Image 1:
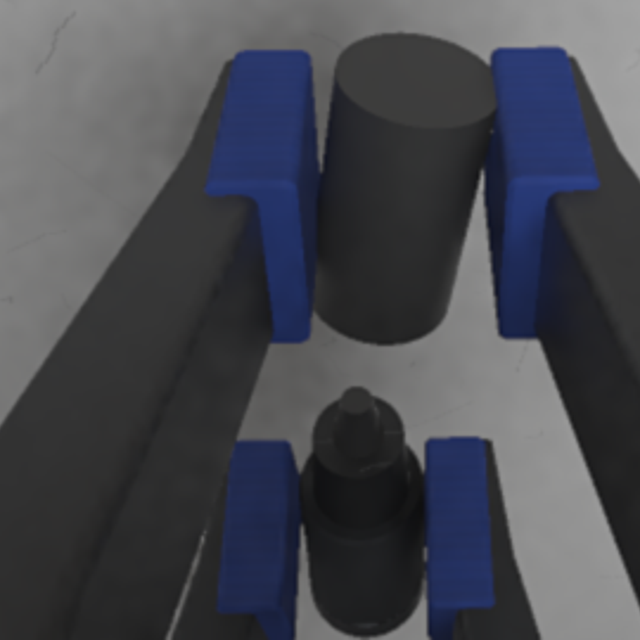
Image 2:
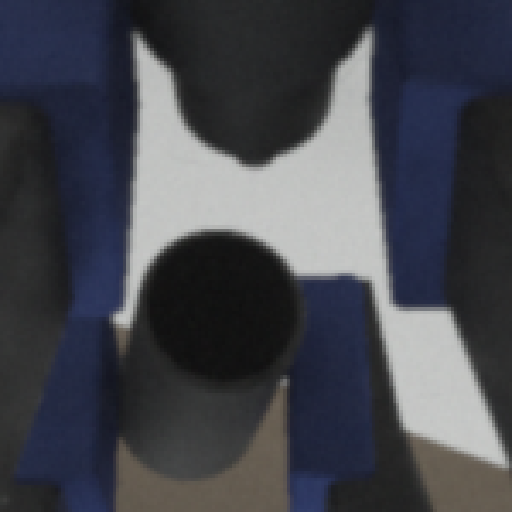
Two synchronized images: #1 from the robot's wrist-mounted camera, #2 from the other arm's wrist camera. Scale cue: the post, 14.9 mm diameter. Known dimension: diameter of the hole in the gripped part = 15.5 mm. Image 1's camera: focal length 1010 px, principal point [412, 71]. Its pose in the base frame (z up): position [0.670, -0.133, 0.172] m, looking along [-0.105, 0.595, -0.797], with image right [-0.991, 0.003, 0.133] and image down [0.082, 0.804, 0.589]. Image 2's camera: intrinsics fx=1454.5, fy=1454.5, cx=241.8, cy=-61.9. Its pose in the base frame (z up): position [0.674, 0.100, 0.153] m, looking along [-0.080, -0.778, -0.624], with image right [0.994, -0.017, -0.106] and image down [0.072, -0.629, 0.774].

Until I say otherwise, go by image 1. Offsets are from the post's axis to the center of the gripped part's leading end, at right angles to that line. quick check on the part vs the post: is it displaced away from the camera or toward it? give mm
toward the camera, 3 mm
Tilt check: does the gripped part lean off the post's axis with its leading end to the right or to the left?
left
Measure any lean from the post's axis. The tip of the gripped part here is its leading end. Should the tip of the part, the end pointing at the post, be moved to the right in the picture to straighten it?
Yes
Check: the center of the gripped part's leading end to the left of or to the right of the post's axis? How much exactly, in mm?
4 mm right
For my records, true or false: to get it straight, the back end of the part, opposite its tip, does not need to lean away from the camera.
True
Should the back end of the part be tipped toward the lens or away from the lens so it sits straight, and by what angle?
Toward the lens, 4°
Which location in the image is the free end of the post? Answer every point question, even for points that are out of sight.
[356, 399]
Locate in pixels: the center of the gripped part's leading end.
[378, 290]
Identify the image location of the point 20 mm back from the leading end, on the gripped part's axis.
[402, 162]
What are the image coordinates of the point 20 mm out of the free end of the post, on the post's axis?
[350, 307]
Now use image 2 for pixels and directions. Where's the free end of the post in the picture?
[255, 147]
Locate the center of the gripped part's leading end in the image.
[222, 306]
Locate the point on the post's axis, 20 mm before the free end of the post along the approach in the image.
[257, 256]
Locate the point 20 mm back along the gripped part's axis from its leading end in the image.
[198, 373]
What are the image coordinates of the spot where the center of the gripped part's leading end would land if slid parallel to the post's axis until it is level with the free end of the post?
[214, 170]
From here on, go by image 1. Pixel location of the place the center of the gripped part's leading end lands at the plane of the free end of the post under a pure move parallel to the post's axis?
[382, 414]
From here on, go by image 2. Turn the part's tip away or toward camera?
away
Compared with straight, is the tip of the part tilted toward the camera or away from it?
The tip is tilted 5° toward the camera.
